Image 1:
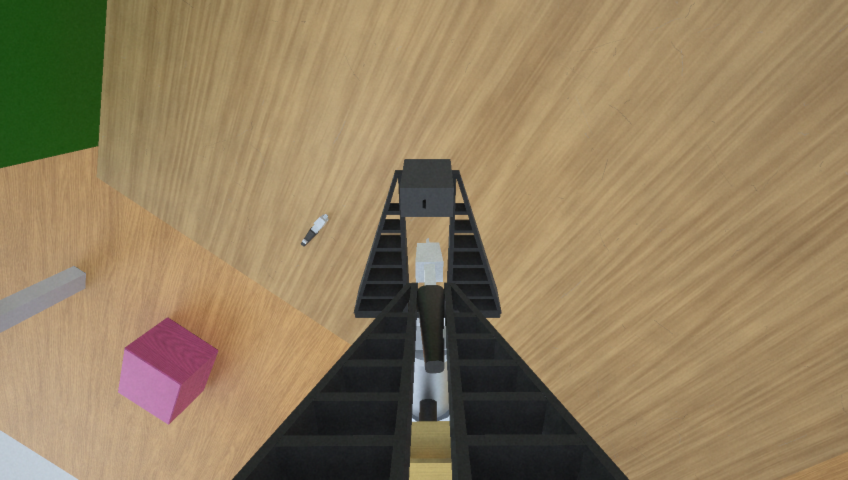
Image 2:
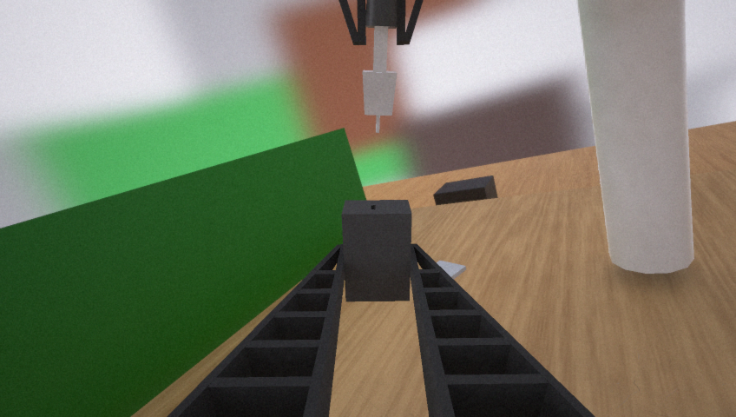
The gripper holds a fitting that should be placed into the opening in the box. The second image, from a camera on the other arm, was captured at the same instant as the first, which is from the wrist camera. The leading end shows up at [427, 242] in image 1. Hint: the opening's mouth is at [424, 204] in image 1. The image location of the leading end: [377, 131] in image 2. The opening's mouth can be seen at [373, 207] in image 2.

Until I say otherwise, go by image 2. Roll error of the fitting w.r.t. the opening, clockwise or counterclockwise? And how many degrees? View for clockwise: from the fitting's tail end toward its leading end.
Can't tell exactly from this view: somewhere between 17 degrees clockwise and 12 degrees counterclockwise. A closer look or another angle would help.
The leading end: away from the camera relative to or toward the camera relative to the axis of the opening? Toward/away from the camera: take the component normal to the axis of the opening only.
Toward
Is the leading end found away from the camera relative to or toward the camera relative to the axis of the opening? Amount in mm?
Toward, 3 mm
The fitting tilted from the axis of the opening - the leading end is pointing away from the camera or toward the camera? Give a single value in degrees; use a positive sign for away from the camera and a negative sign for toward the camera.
5
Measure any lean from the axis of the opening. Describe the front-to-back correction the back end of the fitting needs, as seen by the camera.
Leaning away from the camera
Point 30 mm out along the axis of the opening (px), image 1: [423, 236]
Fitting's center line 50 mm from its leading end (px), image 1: [432, 333]
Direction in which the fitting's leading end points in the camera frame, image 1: [-0.05, -0.61, 0.79]
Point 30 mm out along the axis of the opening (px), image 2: [372, 129]
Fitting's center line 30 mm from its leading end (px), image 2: [380, 36]
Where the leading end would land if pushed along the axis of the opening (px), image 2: [378, 210]
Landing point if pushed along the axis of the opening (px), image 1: [428, 209]
